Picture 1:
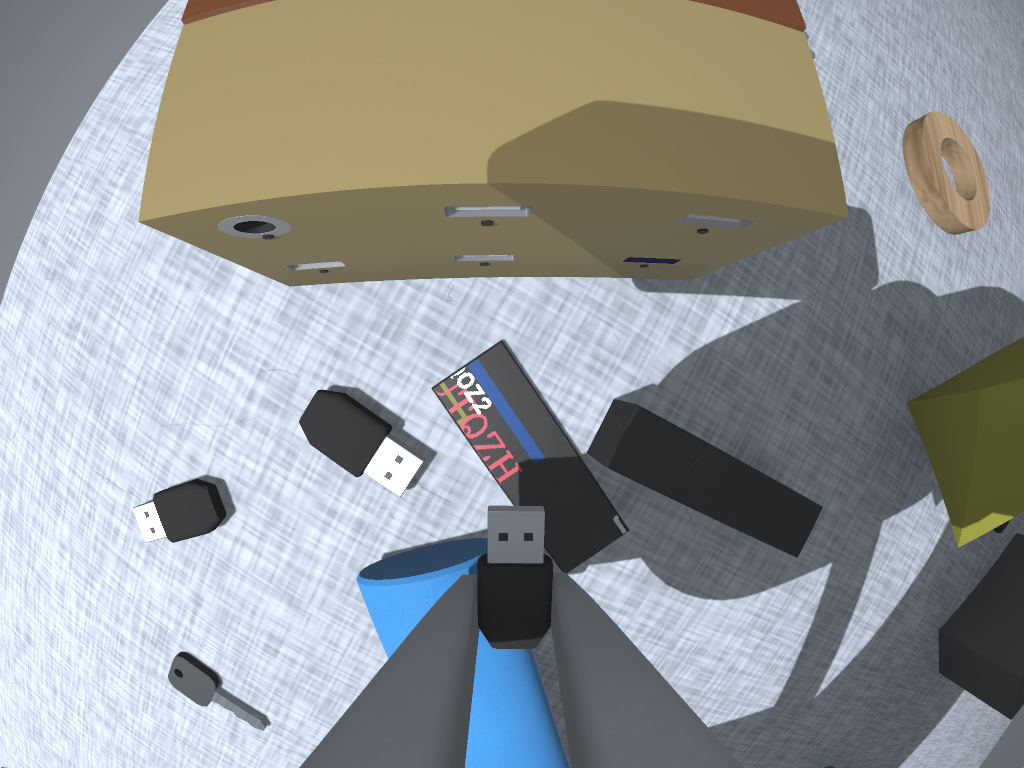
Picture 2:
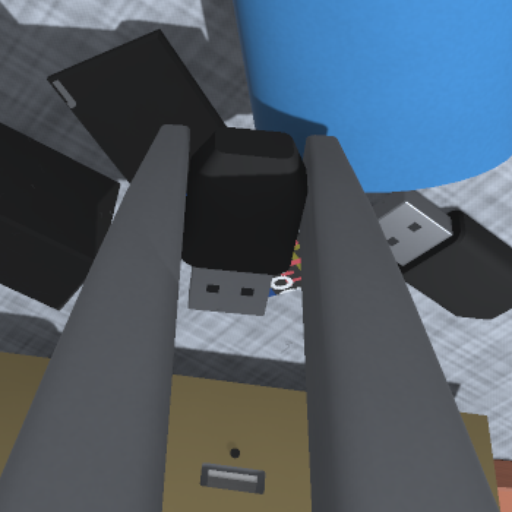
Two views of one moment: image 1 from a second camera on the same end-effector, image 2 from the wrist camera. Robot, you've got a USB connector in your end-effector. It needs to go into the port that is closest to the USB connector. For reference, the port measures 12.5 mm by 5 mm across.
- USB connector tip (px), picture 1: (516, 508)
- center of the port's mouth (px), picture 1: (485, 258)
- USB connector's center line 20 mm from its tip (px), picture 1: (514, 592)
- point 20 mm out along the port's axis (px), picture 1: (486, 354)
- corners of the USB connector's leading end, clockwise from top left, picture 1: (488, 505), (543, 505), (545, 511), (487, 511)
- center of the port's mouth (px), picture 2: (232, 478)
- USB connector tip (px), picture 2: (226, 302)
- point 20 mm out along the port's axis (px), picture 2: (241, 421)
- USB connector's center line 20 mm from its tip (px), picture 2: (241, 214)
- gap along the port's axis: 53 mm
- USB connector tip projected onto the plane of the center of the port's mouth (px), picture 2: (205, 473)
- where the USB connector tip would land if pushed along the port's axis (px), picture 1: (510, 257)

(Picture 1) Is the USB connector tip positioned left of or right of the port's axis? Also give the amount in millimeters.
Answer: 5 mm right

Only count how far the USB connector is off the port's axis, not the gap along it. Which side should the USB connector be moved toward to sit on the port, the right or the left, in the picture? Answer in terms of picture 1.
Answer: left

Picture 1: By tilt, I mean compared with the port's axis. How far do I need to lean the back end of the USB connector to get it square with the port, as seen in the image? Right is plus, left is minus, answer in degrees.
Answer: 2°

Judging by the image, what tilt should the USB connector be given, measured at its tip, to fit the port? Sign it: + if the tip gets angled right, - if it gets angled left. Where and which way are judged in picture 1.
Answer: -2°

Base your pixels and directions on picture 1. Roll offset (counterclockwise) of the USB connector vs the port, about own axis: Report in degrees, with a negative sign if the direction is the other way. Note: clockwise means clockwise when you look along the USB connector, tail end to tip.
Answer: +4

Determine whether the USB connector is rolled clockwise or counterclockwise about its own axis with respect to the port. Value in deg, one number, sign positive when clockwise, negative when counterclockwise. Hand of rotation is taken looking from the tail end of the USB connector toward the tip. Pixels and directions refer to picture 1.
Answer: -4

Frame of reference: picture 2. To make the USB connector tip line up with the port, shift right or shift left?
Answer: right

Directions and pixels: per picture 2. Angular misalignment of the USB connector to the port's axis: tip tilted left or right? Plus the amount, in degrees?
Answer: 2° left
